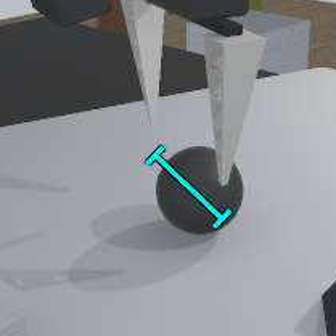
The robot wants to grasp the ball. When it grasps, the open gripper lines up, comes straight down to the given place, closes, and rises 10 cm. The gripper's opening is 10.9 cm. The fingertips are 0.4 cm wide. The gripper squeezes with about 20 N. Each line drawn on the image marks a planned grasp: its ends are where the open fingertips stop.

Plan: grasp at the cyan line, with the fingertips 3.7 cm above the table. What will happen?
It's held firmly, and lifts cleanly.
